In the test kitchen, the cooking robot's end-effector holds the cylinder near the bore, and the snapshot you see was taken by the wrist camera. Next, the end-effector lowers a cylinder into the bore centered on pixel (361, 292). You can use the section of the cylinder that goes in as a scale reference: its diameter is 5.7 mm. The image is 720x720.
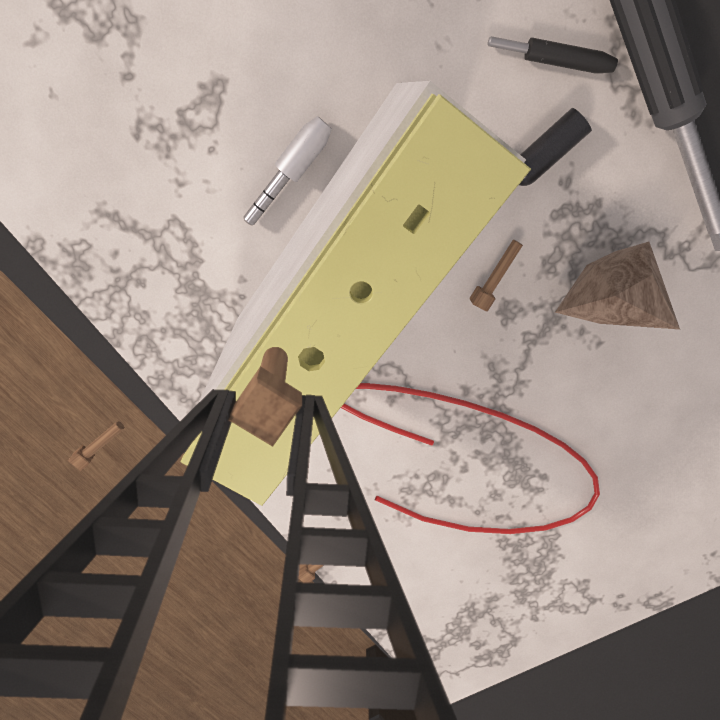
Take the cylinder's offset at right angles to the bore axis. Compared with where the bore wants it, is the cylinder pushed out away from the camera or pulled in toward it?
Pushed out

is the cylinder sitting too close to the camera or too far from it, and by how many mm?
too far from the camera, 6 mm

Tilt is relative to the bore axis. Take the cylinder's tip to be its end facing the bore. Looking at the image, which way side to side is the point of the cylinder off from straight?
Left

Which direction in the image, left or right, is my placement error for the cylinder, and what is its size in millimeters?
Left, 20 mm

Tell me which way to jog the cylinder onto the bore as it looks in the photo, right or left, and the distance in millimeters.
Right, 20 millimeters

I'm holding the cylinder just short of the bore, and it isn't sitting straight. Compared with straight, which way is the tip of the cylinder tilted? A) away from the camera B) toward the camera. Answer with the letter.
A

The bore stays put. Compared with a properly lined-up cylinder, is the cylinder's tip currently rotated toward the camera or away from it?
The tip is rotated 10° away from the camera.
